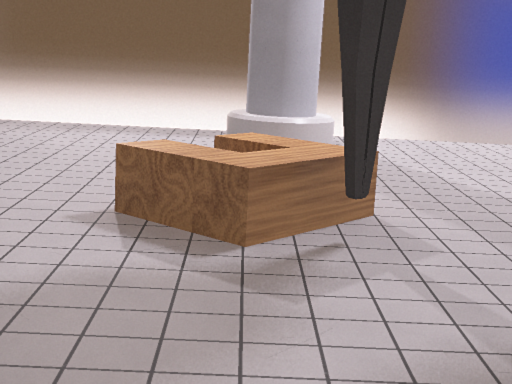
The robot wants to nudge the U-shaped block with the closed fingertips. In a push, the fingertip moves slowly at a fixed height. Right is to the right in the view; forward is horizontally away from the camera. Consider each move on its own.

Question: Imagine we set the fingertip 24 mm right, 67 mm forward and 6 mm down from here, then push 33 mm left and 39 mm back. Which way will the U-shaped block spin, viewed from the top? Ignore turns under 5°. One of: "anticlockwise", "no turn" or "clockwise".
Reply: clockwise

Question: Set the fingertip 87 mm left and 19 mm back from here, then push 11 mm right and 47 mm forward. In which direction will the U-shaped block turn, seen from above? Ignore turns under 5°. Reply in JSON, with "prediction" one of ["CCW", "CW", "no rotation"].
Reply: {"prediction": "CW"}

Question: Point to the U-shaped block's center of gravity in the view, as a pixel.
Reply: [256, 182]

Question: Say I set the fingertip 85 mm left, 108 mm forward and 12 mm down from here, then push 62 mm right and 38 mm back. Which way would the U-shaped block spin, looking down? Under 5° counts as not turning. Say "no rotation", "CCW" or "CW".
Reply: CW

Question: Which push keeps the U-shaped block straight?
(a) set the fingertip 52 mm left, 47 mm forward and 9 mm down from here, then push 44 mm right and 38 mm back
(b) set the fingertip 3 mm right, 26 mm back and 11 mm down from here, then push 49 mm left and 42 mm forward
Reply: (a)

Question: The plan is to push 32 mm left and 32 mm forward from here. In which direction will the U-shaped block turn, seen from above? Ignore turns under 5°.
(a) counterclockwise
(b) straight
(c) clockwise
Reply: b

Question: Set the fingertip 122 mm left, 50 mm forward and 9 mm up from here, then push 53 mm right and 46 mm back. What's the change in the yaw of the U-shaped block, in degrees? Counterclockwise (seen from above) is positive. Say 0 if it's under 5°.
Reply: 28

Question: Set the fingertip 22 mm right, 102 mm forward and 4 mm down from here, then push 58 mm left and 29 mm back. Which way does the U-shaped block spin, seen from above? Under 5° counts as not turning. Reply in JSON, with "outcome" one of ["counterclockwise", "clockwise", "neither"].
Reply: {"outcome": "counterclockwise"}

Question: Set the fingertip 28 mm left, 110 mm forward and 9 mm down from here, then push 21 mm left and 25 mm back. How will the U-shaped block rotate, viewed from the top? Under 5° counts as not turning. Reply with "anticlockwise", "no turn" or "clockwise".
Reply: anticlockwise

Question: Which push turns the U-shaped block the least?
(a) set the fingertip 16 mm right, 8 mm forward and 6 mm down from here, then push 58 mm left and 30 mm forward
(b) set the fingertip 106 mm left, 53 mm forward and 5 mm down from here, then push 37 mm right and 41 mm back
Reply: (a)

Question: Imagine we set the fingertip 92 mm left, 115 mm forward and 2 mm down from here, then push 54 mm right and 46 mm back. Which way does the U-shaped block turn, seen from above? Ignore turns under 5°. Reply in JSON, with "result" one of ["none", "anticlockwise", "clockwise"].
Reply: {"result": "clockwise"}

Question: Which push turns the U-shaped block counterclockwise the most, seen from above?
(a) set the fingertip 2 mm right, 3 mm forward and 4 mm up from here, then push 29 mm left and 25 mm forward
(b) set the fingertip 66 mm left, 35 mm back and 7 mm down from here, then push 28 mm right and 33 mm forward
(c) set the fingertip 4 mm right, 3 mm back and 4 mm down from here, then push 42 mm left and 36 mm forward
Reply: (b)
